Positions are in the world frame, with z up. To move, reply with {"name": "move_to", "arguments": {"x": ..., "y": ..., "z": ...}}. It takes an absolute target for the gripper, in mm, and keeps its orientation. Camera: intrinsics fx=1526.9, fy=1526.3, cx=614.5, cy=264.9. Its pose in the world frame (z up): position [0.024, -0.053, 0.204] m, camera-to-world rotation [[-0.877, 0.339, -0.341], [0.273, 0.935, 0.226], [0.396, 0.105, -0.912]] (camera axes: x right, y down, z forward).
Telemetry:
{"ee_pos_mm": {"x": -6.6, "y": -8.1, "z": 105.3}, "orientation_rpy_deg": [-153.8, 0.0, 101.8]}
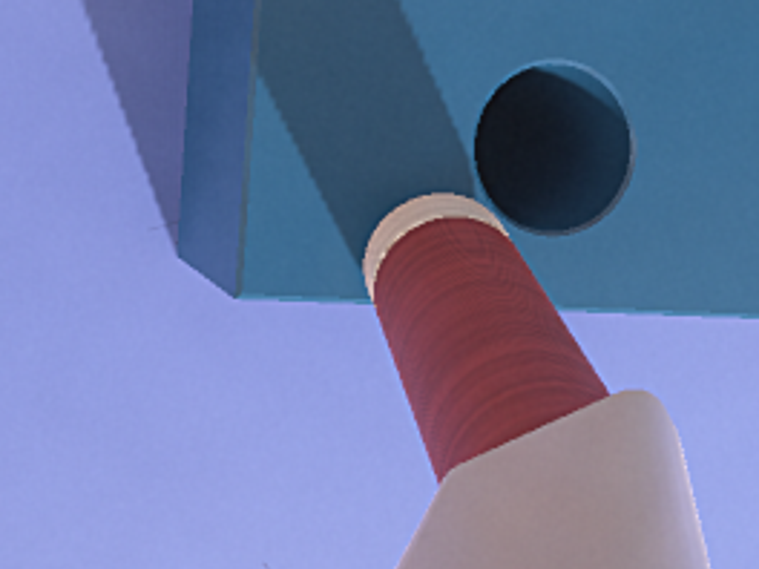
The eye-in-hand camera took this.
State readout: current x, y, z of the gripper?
{"x": -6.6, "y": -8.1, "z": 105.3}
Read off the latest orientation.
[-153.8, 0.0, 101.8]
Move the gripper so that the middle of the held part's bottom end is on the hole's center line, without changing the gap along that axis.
{"name": "move_to", "arguments": {"x": -25.2, "y": -14.9, "z": 105.3}}
